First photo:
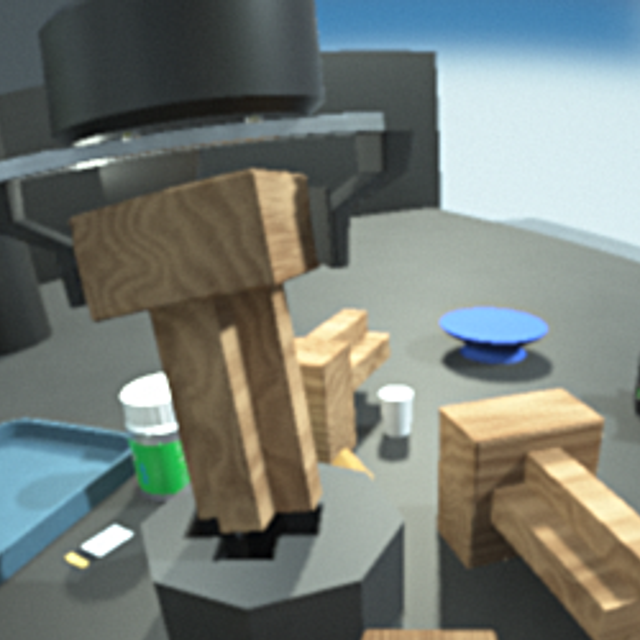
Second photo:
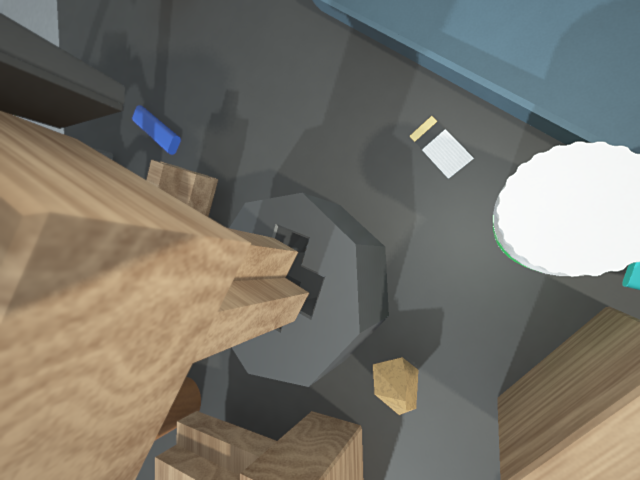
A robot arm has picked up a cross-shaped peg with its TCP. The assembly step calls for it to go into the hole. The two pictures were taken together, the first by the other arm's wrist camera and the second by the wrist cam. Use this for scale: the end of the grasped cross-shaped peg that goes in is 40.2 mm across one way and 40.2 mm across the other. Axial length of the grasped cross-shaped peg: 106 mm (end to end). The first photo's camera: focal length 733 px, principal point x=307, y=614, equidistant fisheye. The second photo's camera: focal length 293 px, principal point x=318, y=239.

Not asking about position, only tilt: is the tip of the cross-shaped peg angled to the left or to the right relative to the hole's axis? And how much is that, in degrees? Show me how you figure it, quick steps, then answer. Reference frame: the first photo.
Tip at x=260, y=505
50 mm back along its center line: x=229, y=362
If it were straight, that would be at x=242, y=368
The difference has a component of 11.7 px to the left
At about 3.24 px/mm, that's 11.7 / 3.24 = 3.6 mm
Its back end leans asin(3.6 / 50) = 4° that way, so its tip points to the right
Answer: right, 4°
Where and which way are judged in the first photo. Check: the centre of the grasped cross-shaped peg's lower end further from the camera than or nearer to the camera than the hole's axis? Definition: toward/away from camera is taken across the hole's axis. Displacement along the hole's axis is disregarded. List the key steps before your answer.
The first photo: tip at x=260, y=505, hole at x=254, y=520
The second photo: tip at x=266, y=283, hole at x=278, y=277
Let g be the gap along the axis, d the offset away from the first photo's camera, and s the offset to the right in the first photo
s ≈ 2.8 mm
In the first photo it looks 4.6 mm out along the axis: 0.84 g + 0.54 d = 4.6
In the second photo it looks 5.7 mm out along the axis: 0.62 g - 0.76 d + 0.19 s = 5.7
Solving: g = 6.5 mm, d = -1.5 mm
Answer: nearer
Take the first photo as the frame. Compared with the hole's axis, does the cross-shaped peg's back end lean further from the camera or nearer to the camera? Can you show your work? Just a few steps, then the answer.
If it were straight, the cross-shaped peg would be seen about 59° from end-on
It's seen about 70° from end-on
Its back end leans 70 - 59 = 11° further from the camera, so its tip points nearer to the camera
Answer: further
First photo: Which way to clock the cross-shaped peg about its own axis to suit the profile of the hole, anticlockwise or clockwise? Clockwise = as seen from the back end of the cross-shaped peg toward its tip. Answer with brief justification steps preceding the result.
Across its tip, its midline runs from x=206, y=510 to x=317, y=501
Matched to the hole, that would run from x=204, y=513 to x=319, y=498
So it's rolled about 7° clockwise
Answer: anticlockwise
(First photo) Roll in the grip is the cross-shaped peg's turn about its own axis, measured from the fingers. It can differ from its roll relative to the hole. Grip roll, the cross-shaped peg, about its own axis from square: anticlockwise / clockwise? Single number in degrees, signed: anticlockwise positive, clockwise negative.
-26
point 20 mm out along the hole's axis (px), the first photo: x=247, y=469
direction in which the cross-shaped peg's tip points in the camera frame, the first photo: [0.17, 0.85, 0.49]
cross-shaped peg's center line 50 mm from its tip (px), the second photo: x=182, y=291
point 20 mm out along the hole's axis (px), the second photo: x=247, y=280
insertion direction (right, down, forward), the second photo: [0.51, 0.05, 0.86]
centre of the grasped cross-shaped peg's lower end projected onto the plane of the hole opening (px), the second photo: x=274, y=282
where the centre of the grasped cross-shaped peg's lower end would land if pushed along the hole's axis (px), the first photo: x=262, y=521
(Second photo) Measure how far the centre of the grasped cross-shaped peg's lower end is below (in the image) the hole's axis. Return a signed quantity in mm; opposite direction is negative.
2.3
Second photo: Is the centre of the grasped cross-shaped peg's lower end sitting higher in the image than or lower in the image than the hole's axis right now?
lower
